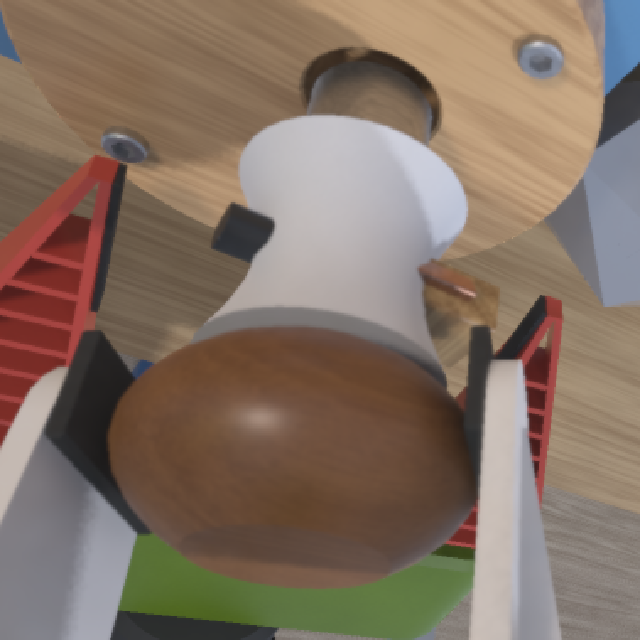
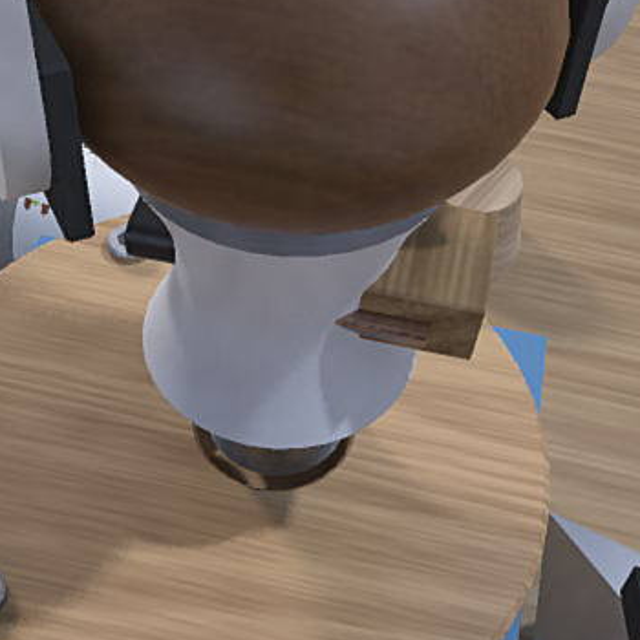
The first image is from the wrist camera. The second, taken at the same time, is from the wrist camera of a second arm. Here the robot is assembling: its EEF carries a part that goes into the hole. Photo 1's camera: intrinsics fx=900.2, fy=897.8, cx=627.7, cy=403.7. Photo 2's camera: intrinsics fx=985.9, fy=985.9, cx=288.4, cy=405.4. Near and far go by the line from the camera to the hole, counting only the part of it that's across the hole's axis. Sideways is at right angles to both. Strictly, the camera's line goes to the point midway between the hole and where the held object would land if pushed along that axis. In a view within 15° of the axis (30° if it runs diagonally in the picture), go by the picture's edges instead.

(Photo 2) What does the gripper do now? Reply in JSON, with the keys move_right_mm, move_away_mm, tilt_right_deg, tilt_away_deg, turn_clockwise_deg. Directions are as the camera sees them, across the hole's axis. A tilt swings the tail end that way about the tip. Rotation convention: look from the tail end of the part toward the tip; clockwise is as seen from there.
{"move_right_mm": -0.2, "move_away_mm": 0.0, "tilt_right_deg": 0, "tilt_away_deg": 0, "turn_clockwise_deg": 0}
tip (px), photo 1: (373, 105)
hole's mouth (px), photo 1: (372, 103)
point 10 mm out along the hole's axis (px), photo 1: (363, 152)
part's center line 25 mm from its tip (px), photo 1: (349, 234)
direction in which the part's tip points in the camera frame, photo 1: [0.00, -0.88, 0.47]
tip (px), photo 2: (276, 419)
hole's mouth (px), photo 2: (274, 419)
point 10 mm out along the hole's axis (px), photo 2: (277, 374)
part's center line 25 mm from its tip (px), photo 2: (282, 293)
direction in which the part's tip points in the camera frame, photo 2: [-0.04, 0.56, 0.83]
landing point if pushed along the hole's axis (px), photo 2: (276, 420)
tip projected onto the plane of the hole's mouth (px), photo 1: (373, 104)
